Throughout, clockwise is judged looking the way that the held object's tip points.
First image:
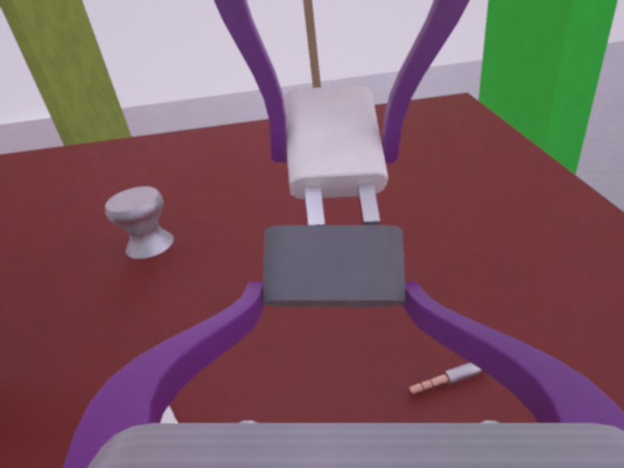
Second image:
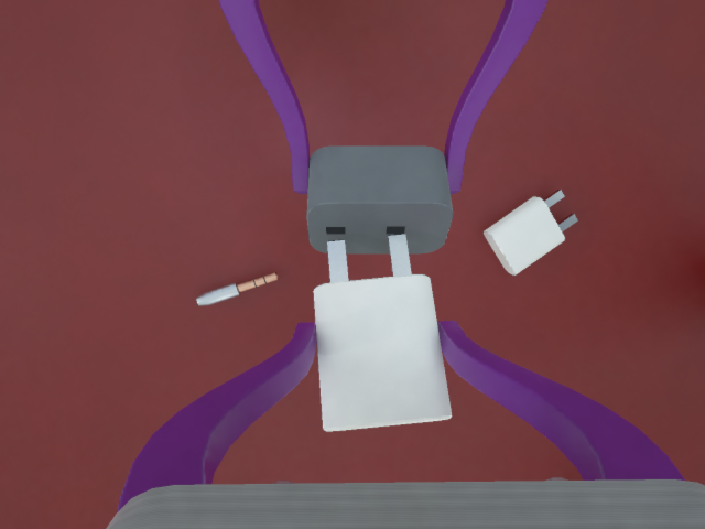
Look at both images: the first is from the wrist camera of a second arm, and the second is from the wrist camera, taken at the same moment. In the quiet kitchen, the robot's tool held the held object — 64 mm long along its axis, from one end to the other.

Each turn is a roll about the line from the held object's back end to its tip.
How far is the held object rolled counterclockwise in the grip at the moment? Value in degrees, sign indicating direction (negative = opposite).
1.5

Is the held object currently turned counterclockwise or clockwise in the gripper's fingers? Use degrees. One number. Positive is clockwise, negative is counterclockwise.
-1.5
